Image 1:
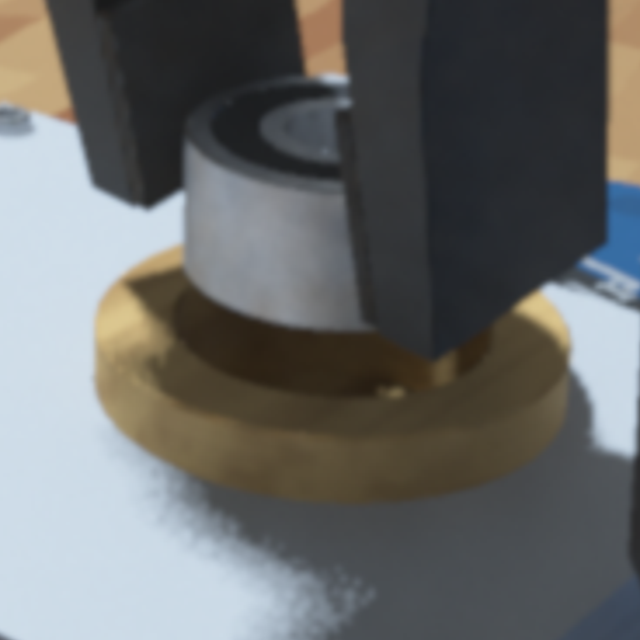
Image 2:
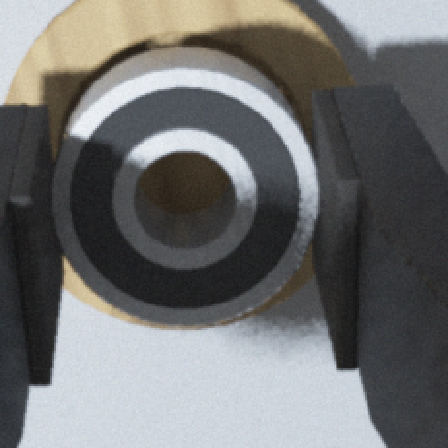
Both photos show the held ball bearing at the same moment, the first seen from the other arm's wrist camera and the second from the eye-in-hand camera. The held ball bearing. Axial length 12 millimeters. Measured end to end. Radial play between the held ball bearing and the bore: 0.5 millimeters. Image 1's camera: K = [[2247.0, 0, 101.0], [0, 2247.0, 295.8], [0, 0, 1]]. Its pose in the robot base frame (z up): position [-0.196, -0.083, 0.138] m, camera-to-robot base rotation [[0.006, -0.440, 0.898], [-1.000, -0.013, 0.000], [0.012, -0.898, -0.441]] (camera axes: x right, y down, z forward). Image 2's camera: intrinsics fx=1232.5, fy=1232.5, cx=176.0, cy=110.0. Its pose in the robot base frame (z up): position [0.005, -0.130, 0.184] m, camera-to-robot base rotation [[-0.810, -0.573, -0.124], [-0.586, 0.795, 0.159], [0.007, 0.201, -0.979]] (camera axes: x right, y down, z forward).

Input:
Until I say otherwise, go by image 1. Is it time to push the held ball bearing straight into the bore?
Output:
Yes. It's lined up and straight, so slide it straight in.
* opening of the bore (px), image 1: (331, 320)
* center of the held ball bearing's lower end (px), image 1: (335, 260)
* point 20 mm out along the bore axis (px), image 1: (345, 112)
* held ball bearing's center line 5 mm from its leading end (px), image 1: (338, 208)
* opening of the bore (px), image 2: (182, 156)
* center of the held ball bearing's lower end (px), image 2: (183, 169)
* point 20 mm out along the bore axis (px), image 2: (185, 204)
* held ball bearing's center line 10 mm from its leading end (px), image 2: (184, 193)
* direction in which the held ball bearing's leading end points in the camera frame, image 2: [-0.01, -0.20, 0.98]
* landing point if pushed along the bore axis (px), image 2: (182, 156)
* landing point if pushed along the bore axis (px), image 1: (331, 320)
